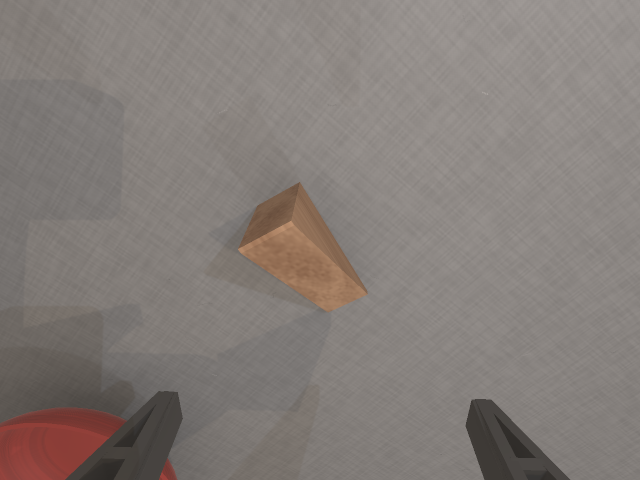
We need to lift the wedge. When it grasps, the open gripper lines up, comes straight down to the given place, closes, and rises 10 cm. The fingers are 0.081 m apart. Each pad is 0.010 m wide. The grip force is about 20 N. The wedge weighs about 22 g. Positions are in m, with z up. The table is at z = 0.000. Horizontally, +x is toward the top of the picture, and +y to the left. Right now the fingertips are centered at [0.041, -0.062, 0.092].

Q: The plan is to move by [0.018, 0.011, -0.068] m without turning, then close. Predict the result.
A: It's held firmly, and lifts cleanly.

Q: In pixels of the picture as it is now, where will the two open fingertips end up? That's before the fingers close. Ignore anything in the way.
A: [202, 241] and [398, 244]

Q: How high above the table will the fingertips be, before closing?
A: 0.023 m

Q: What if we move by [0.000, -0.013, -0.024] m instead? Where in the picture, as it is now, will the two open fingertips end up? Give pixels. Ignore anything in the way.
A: [243, 348] and [486, 354]

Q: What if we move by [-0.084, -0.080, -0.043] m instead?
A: [410, 465] and [587, 470]
